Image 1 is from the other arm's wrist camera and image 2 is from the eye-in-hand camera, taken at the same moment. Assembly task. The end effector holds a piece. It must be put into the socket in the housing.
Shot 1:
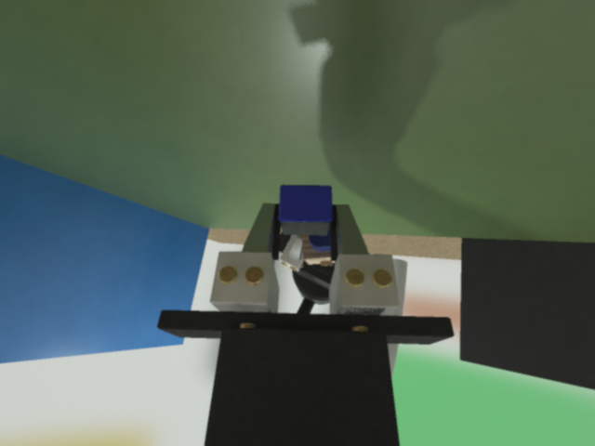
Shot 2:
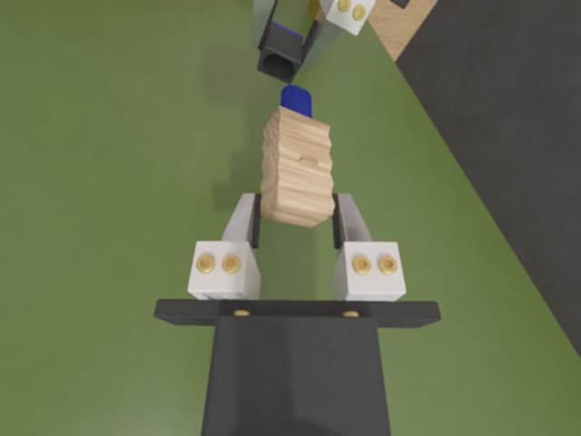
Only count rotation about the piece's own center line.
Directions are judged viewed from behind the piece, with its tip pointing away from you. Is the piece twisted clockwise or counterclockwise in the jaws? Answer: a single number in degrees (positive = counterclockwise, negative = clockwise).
-30
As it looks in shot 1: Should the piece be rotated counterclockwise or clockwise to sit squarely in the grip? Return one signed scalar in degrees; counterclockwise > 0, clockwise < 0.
-30
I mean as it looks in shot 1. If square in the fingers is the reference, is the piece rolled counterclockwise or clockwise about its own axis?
Counterclockwise
